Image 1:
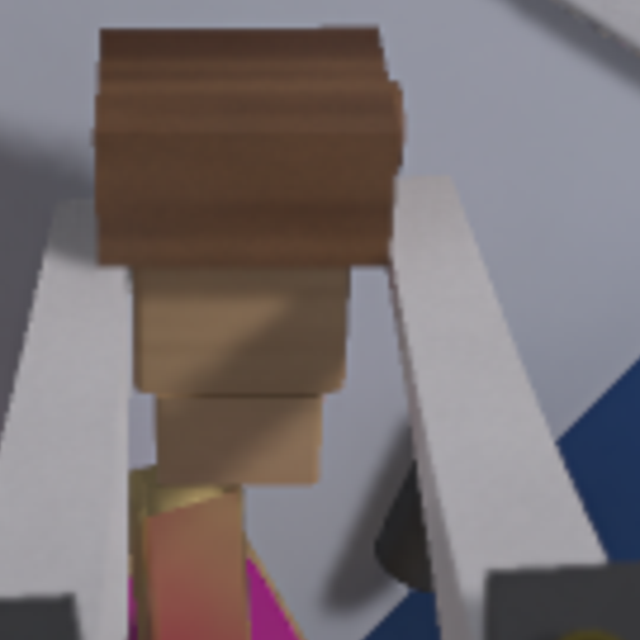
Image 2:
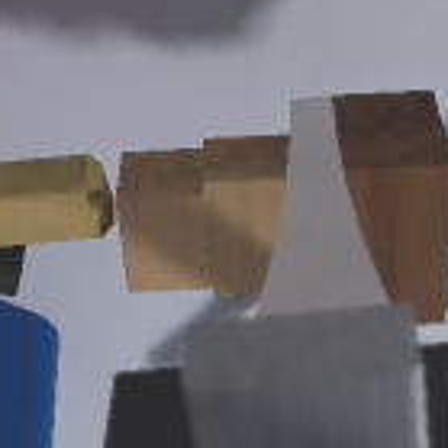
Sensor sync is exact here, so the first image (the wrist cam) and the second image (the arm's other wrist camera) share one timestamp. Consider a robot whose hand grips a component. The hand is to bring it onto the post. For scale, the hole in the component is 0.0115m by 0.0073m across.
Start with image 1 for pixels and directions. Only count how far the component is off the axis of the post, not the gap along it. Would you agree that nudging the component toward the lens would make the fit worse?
No

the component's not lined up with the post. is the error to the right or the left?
to the right

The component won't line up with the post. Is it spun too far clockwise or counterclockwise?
It's spun 20° too far clockwise.

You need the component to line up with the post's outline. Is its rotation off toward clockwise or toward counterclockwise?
It's off toward clockwise.

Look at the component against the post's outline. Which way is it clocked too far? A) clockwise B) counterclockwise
A

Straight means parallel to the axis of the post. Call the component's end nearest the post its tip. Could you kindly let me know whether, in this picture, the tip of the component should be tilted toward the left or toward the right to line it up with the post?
The tip should be tilted toward the right.

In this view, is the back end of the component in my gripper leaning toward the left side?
No

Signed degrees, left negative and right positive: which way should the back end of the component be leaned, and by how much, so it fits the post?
-3°
